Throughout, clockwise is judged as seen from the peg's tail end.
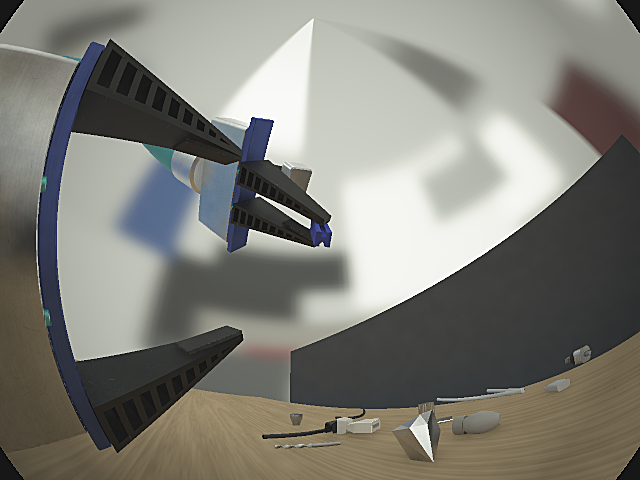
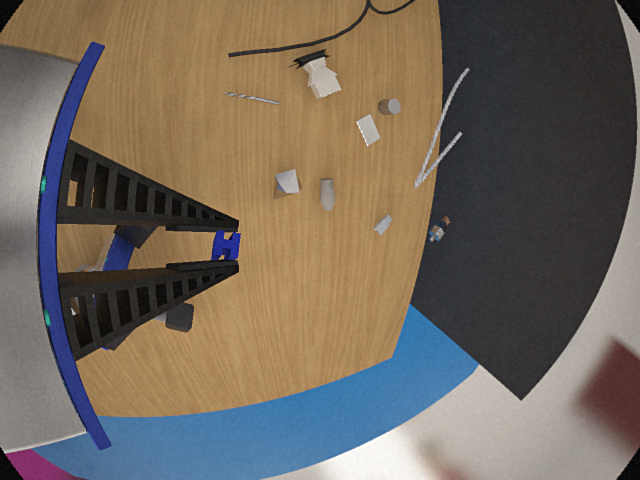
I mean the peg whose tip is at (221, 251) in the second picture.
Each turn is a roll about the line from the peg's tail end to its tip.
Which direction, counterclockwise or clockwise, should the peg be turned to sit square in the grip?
Counterclockwise

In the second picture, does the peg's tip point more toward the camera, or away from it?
Away
